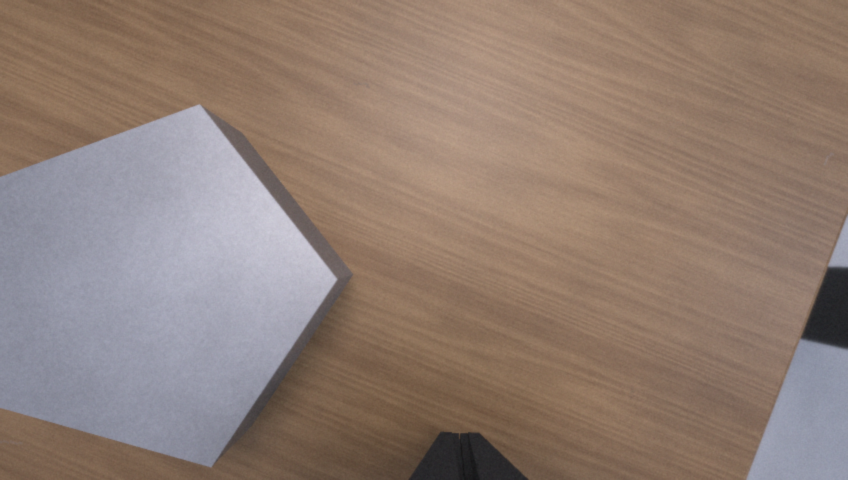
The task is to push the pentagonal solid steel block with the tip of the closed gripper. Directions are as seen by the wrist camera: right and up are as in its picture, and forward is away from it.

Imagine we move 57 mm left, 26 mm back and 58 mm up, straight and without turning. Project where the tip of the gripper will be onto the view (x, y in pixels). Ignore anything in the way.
(172, 189)

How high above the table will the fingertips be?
35 mm

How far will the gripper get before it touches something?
About 41 mm
